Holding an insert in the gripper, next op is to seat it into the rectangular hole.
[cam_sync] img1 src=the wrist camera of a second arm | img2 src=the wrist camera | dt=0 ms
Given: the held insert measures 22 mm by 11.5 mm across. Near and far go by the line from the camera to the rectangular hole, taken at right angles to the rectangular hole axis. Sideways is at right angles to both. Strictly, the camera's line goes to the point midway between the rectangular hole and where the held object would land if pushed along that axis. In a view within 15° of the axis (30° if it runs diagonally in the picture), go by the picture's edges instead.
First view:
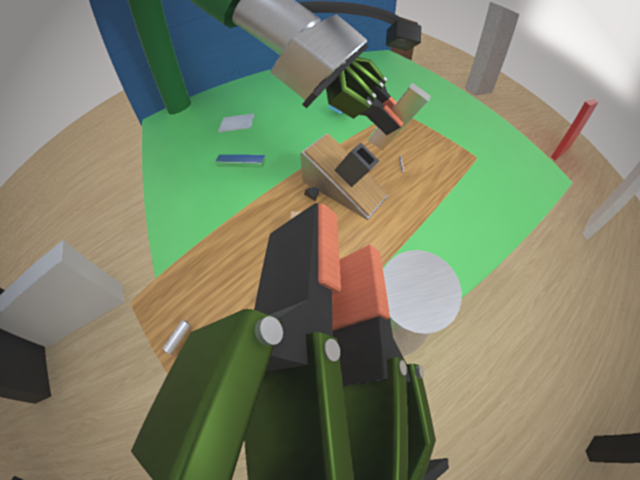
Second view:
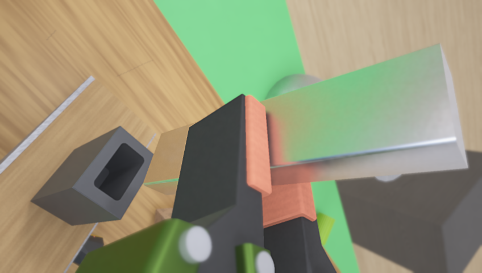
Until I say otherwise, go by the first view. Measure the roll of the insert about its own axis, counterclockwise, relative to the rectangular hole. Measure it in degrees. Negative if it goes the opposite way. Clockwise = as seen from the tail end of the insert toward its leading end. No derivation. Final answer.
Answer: 13
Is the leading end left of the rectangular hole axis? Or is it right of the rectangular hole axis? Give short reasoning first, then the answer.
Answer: Leading end at [376, 142], rectangular hole at [365, 155]
Gap along the axis ≈ 32.4 mm
Pushed straight in, it lands at [363, 155]
Its miss has a component of 1.3 px left
Scale that way ≈ 0.78 px/mm
Offset = 1.3 / 0.78 = 1.7 mm
=> Left
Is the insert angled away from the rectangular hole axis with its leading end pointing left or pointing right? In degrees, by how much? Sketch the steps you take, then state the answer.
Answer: Leading end at [376, 142]
50 mm back along its center line: [397, 117]
If it were straight, that would be at [400, 119]
The difference has a component of 2.7 px left
At about 0.95 px/mm, that's 2.7 / 0.95 = 2.8 mm
Its tail end leans asin(2.8 / 50) = 3° that way, so its leading end points right
=> Right, 3°
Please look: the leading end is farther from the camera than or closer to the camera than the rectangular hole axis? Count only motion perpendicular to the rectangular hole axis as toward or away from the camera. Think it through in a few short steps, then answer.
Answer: The first view: leading end at [376, 142], rectangular hole at [365, 155]
The second view: leading end at [164, 163], rectangular hole at [121, 170]
Let g be the gap along the axis, d the offset away from the first view's camera, and s the offset to the right in the first view
s ≈ -1.7 mm
In the first view it looks 20.9 mm out along the axis: 0.69 g + 0.72 d = 20.9
In the second view it looks 15.7 mm out along the axis: 0.48 g - 0.54 d + 0.69 s = 15.7
Solving: g = 32.6 mm, d = -2.2 mm
=> Closer
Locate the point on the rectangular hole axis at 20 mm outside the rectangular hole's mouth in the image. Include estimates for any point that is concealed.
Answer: [373, 148]
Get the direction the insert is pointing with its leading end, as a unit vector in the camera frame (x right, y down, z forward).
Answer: [-0.29, 0.23, 0.93]
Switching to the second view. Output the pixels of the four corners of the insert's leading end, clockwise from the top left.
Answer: [161, 132], [183, 145], [167, 195], [142, 184]
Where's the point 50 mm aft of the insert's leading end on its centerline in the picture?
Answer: [268, 142]
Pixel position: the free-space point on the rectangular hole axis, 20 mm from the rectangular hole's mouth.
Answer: [145, 162]
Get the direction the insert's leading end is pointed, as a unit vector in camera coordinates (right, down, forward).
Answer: [-0.74, 0.18, 0.64]
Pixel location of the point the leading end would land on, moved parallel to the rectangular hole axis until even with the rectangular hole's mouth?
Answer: [122, 176]
